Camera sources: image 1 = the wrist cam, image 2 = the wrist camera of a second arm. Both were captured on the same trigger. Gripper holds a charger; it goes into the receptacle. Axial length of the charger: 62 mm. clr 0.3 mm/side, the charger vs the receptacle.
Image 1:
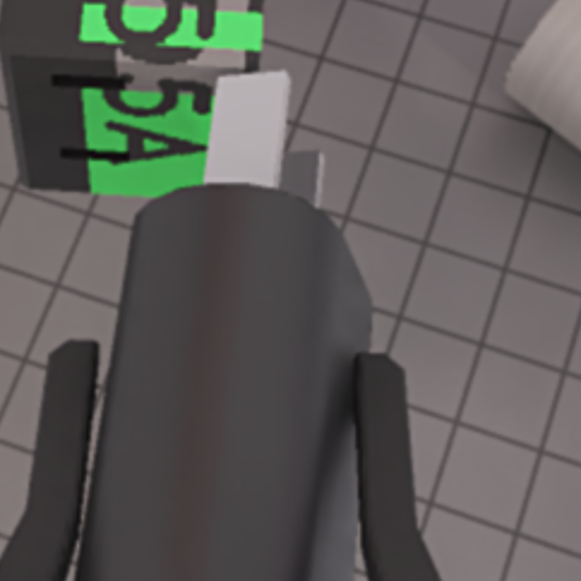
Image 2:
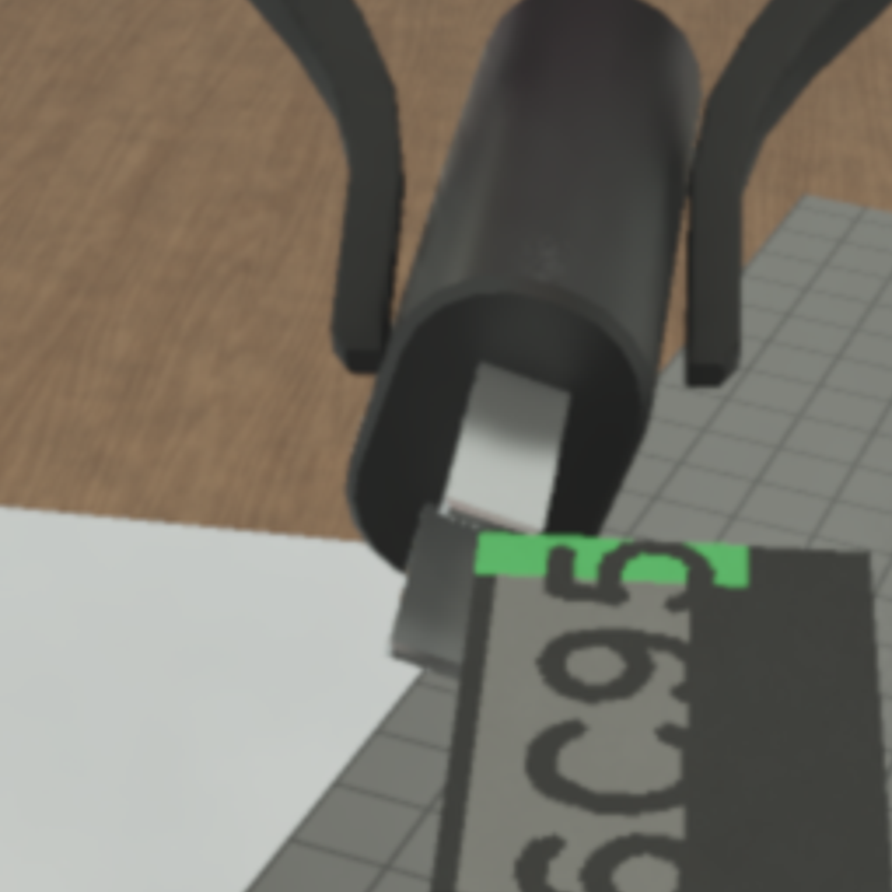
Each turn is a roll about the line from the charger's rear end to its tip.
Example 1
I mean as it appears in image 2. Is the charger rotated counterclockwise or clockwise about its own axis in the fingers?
clockwise

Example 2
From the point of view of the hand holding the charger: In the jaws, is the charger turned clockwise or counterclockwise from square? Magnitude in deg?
counterclockwise, 18°

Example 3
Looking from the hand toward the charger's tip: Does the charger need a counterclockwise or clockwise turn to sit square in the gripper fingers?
clockwise
